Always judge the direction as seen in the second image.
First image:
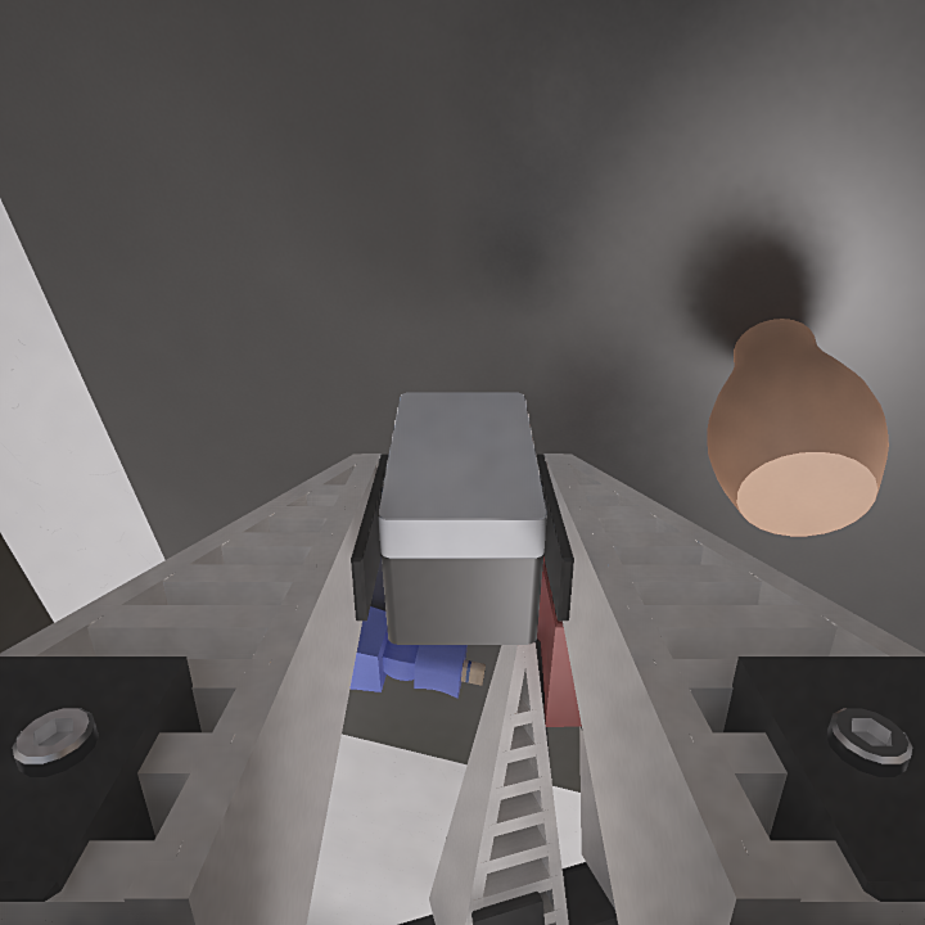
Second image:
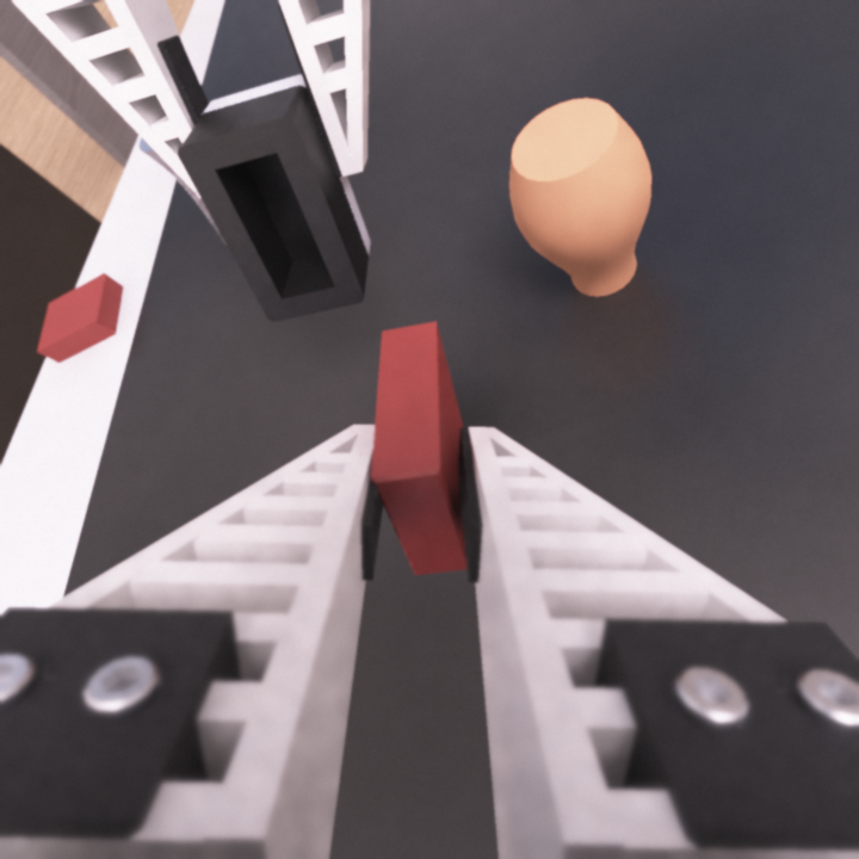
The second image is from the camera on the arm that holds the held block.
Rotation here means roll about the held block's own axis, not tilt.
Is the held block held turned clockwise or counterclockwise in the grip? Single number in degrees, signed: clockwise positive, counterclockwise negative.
-13
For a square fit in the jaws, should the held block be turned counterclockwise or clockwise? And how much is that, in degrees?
13° clockwise
